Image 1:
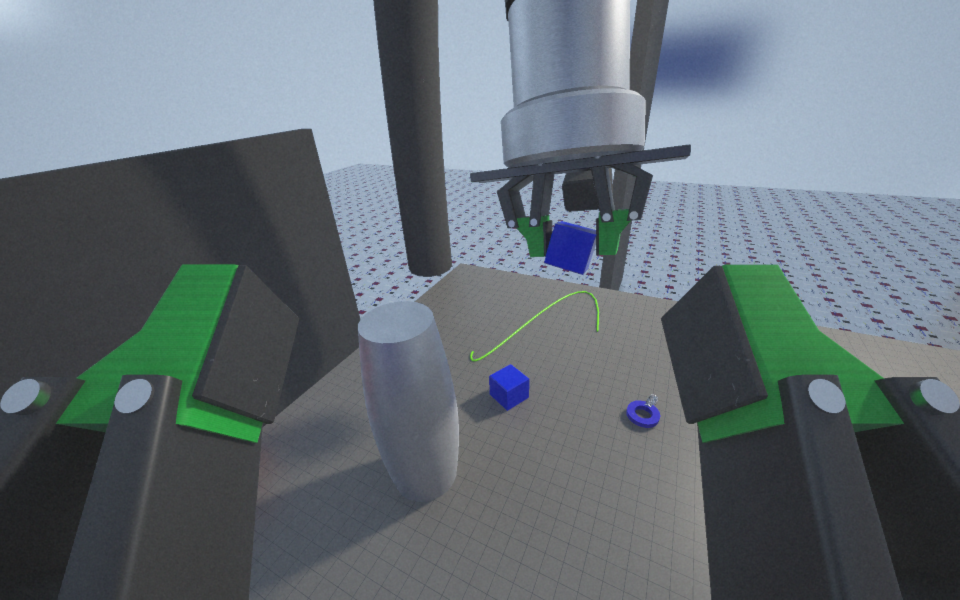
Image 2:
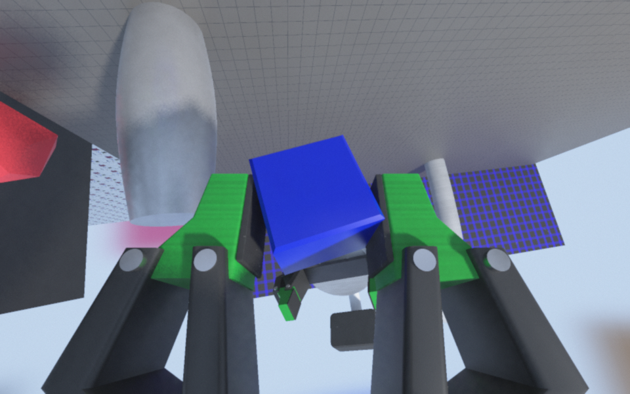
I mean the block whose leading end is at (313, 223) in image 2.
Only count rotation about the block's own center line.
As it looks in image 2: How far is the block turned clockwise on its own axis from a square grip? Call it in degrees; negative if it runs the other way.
-18
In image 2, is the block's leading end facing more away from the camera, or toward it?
away
